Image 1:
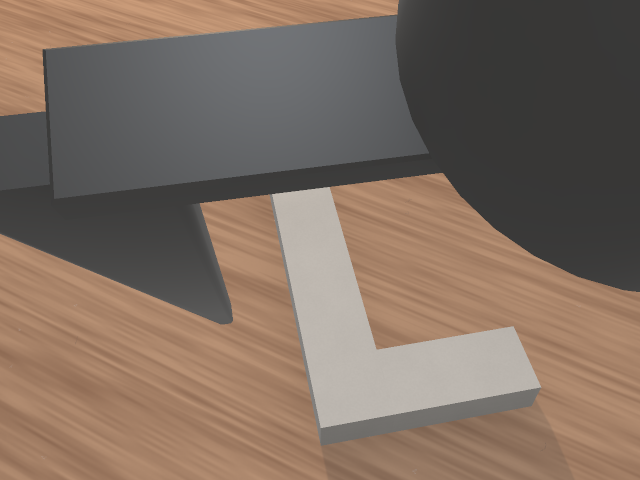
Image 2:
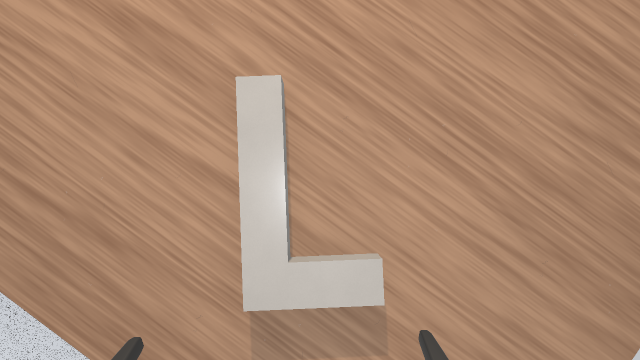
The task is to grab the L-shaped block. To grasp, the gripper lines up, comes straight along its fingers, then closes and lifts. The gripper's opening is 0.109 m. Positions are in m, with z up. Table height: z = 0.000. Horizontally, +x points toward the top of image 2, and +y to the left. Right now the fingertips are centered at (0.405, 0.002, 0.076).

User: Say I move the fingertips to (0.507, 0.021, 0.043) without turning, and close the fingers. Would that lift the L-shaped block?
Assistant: No

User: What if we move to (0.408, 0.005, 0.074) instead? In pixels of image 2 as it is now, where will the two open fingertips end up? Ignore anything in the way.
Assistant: (139, 330) and (410, 323)
